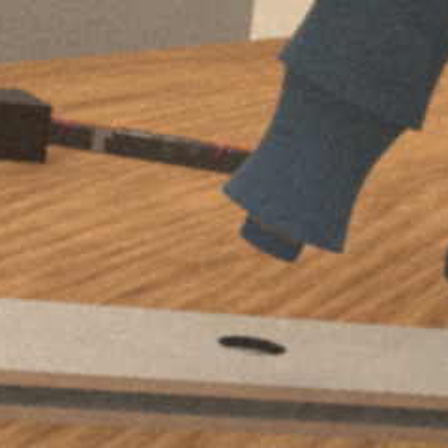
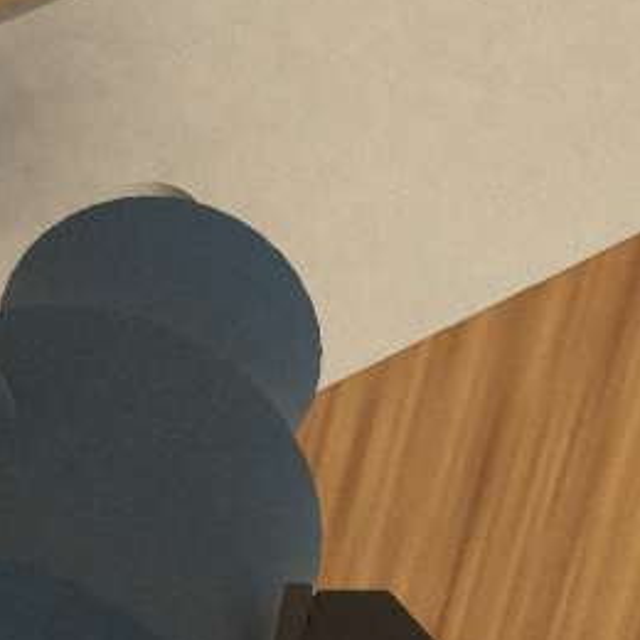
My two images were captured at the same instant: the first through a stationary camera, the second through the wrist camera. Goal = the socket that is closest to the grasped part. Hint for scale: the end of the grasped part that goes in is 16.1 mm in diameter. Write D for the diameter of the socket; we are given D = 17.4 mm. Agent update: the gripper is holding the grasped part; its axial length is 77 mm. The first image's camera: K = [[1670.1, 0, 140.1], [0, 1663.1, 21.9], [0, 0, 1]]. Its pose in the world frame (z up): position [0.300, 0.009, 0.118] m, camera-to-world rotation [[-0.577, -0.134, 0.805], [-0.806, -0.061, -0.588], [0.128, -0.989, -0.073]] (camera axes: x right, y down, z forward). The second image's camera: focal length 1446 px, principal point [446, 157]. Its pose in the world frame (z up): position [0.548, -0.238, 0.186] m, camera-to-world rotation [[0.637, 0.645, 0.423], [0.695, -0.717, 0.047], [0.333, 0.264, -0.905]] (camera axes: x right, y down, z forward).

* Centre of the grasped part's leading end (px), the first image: [267, 248]
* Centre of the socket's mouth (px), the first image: [251, 345]
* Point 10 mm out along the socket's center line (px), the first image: [257, 306]
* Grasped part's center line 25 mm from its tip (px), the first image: [313, 159]
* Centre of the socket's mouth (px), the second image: [144, 247]
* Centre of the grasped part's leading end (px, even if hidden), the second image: [173, 319]
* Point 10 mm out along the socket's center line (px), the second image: [156, 274]
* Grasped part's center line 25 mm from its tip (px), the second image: [124, 425]
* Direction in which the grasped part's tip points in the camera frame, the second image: [0.00, -0.29, 0.96]
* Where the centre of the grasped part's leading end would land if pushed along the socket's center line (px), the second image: [140, 246]
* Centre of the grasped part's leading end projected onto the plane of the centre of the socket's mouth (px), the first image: [253, 346]

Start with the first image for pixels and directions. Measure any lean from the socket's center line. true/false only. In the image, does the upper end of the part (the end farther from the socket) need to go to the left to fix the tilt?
true

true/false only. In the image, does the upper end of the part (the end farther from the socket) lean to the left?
false

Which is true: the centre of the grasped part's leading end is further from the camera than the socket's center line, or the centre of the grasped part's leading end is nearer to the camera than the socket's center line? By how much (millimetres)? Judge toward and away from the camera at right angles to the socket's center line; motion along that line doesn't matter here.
0.2 mm nearer

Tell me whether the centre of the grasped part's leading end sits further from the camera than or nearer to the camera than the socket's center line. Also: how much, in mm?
0.2 mm nearer
